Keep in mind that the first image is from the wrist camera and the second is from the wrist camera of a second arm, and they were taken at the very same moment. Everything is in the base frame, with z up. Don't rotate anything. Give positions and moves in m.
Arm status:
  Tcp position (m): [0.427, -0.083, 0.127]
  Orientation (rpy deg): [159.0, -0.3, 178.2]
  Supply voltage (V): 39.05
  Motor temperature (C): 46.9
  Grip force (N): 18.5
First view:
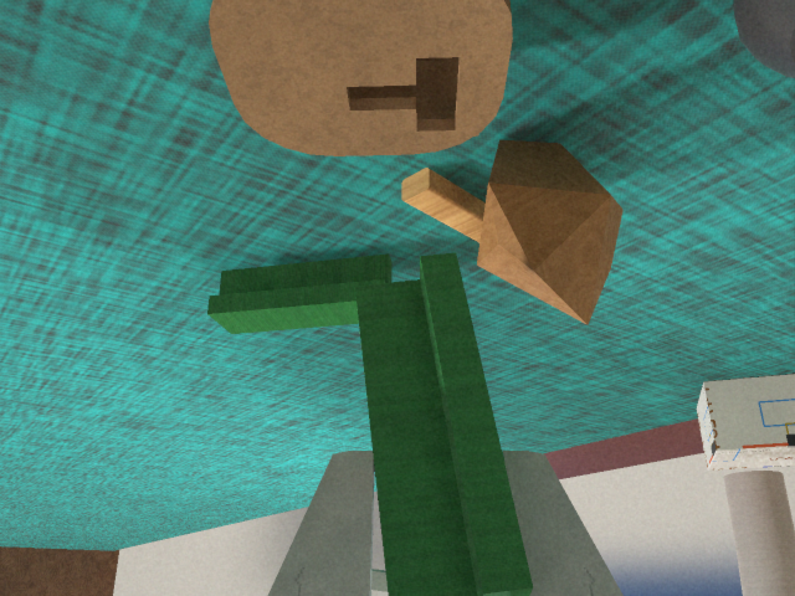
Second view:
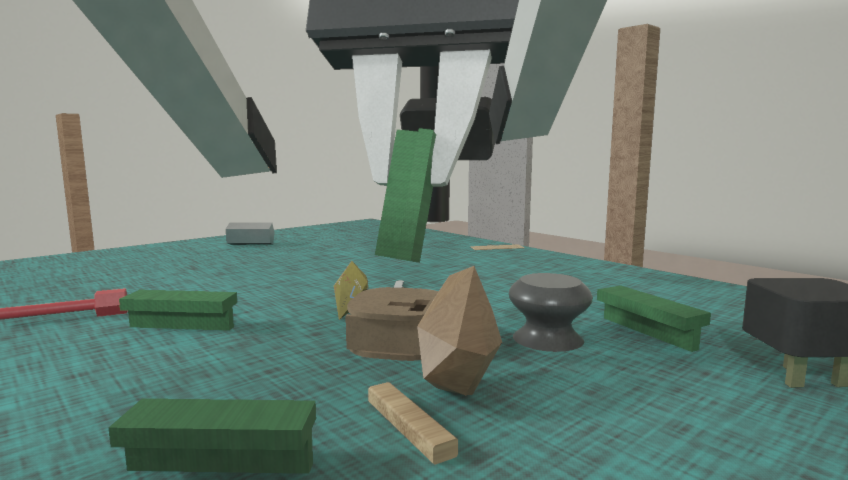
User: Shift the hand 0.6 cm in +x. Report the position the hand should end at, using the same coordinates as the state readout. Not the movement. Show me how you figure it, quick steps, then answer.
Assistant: Now at [0.427, -0.083, 0.127]
Move by [0.006, 0.000, 0.000]
x: 0.427 + 0.006 = 0.433
y: -0.083 + 0.000 = -0.083
z: 0.127 + 0.000 = 0.127
Final answer: [0.433, -0.083, 0.127]
